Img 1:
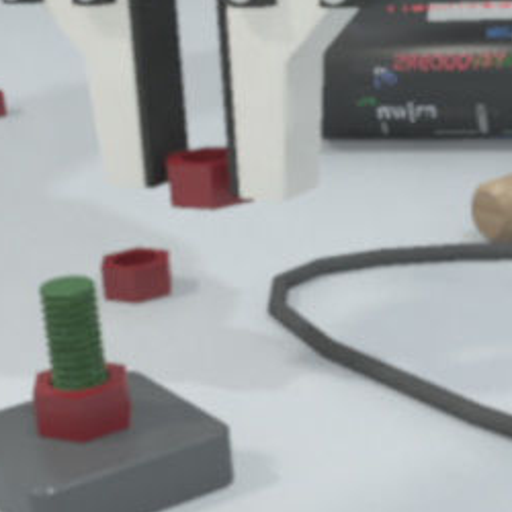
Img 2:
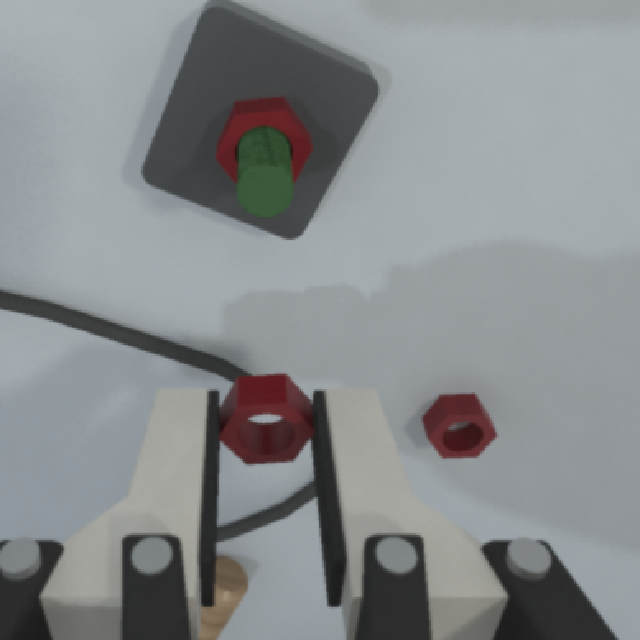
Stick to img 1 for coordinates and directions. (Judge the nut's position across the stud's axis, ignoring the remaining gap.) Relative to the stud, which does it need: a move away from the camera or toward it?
toward

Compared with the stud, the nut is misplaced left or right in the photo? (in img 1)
Right

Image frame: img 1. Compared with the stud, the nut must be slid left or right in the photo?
Left

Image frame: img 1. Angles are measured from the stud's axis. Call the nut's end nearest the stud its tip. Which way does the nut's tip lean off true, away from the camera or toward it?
Toward

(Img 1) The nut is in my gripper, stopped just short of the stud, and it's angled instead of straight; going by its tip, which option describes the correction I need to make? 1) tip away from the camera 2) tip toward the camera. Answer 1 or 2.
1
